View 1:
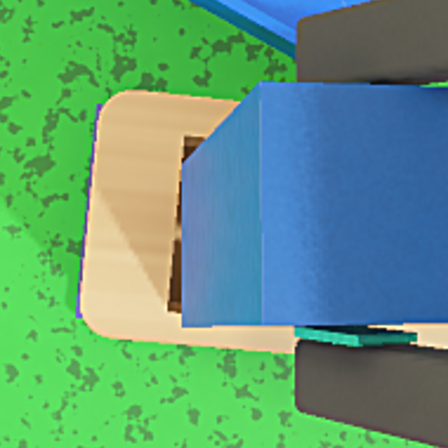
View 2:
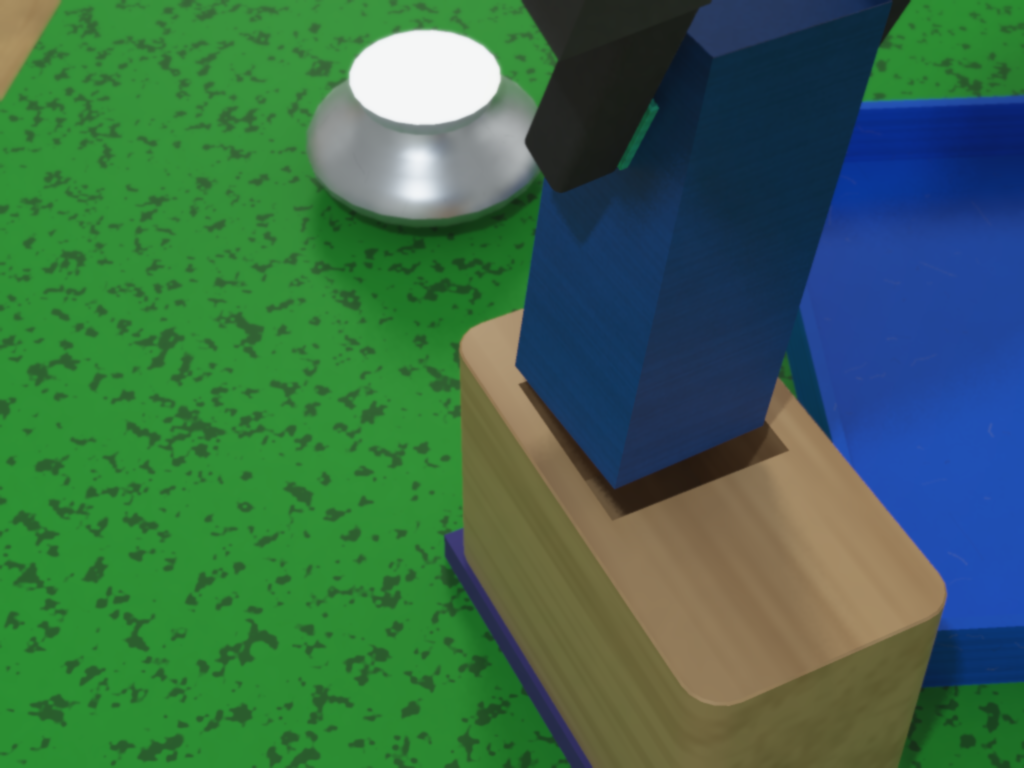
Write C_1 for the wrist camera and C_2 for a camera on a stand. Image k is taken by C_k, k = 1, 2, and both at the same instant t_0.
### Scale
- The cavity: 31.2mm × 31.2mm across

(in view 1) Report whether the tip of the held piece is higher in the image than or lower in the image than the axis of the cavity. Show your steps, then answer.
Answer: Tip at (261, 245), cavity at (263, 232)
Gap along the axis ≈ 5.3 mm
Pushed straight in, it lands at (258, 245)
Its miss has a component of 13.0 px down in the image
Scale that way ≈ 5.64 px/mm
Offset = 13.0 / 5.64 = 2.3 mm
Answer: Lower

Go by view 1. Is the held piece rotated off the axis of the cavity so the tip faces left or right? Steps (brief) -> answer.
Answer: Tip at (261, 245)
50 mm back along its center line: (324, 223)
If it were straight, that would be at (305, 254)
The difference has a component of 19.4 px right
At about 7.22 px/mm, that's 19.4 / 7.22 = 2.7 mm
Its rear end leans asin(2.7 / 50) = 3° that way, so its tip points left
Answer: Left

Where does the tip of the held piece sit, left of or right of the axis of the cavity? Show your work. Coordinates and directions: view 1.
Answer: Tip at (261, 245), cavity at (263, 232)
Gap along the axis ≈ 5.3 mm
Pushed straight in, it lands at (258, 245)
Its miss has a component of 5.1 px left
Scale that way ≈ 5.6 px/mm
Offset = 5.1 / 5.6 = 0.9 mm
Answer: Left

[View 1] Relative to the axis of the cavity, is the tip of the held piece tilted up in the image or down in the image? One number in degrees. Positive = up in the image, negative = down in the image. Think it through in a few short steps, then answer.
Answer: Tip at (261, 245)
50 mm back along its center line: (324, 223)
If it were straight, that would be at (305, 254)
The difference has a component of 31.1 px up in the image
At about 7.32 px/mm, that's 31.1 / 7.32 = 4.2 mm
Its rear end leans asin(4.2 / 50) = 5° that way, so its tip points down in the image
Answer: -5

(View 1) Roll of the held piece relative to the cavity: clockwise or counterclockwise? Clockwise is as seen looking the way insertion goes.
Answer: Counterclockwise

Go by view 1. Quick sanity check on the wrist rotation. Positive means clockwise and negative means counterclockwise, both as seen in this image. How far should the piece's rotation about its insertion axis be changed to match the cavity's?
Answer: 5°
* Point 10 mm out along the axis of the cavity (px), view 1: (270, 232)
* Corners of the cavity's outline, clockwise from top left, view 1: (184, 135), (357, 153), (341, 327), (166, 312)
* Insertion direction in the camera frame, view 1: [-0.14, 0.01, 0.99]
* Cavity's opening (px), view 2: (651, 416)
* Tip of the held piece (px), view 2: (638, 396)
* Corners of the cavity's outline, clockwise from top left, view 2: (518, 384), (687, 322), (789, 450), (612, 520)
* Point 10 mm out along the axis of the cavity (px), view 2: (655, 373)
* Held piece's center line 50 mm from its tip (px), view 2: (695, 147)
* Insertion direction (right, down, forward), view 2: [-0.01, 0.68, 0.73]
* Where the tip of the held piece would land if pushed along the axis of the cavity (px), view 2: (636, 418)

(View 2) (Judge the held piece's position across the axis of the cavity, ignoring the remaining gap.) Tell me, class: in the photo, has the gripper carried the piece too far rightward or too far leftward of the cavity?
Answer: It has carried it too far leftward.

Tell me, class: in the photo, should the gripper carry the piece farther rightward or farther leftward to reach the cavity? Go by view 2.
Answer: It should carry it farther rightward.
